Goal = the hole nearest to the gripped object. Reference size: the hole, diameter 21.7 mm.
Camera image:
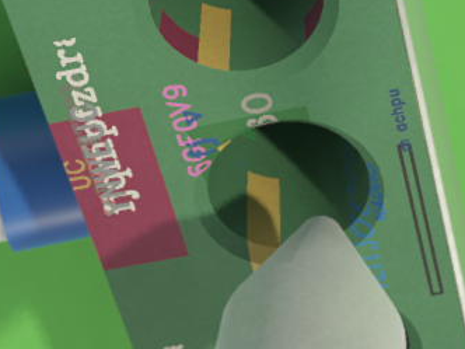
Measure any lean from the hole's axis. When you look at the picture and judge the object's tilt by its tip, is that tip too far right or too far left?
The tip is too far right.
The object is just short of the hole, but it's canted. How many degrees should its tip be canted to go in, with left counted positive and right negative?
+6°
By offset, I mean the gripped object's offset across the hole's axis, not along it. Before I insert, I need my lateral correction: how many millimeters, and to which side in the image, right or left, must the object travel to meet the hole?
3.9 mm, left
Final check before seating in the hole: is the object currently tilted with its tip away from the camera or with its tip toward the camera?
It is tilted with its tip 7° away from the camera.
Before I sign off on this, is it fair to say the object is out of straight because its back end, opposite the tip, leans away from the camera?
No
